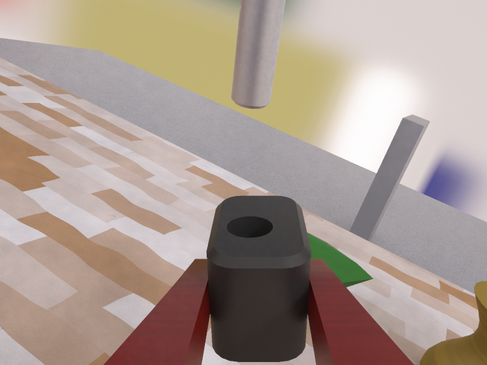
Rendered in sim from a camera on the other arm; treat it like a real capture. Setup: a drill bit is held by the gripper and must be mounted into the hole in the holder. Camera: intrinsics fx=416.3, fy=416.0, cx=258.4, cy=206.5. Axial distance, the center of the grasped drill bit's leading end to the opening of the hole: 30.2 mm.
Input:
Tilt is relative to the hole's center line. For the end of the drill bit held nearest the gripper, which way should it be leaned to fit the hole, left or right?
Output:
left
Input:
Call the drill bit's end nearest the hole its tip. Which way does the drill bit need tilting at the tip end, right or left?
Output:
Right
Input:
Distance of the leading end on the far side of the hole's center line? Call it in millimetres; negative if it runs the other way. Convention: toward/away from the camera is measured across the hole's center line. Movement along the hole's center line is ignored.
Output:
6.5
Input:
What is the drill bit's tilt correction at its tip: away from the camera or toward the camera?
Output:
The tip needs 7° toward the camera.
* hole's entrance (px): [249, 226]
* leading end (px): [250, 103]
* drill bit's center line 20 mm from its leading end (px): [261, 13]
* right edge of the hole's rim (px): [272, 226]
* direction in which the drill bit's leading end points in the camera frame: [-0.13, 0.84, 0.53]
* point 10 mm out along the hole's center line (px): [249, 190]
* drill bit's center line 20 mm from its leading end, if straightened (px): [249, 12]
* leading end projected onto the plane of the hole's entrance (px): [251, 215]
